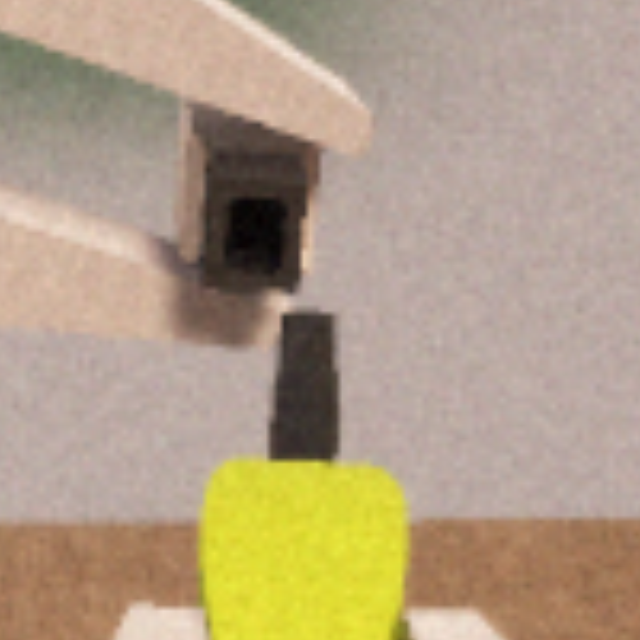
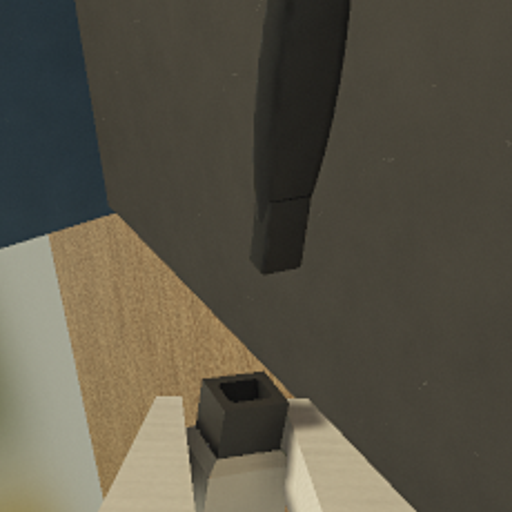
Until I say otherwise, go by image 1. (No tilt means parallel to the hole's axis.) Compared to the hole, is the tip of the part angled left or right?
Right.
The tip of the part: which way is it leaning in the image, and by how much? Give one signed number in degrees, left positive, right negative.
-3.3°
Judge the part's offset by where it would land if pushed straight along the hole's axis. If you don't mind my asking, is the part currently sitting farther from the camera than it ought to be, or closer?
farther
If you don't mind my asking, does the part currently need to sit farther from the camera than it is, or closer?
closer
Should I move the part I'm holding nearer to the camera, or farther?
I should move it nearer.
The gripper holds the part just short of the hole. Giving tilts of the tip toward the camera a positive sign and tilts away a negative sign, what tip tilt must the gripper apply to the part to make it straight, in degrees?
+6.2°
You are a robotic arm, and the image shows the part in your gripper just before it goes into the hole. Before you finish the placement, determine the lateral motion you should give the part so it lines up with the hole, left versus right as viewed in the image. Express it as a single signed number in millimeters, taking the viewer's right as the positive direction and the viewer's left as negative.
-2 mm
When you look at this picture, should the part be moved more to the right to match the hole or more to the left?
left
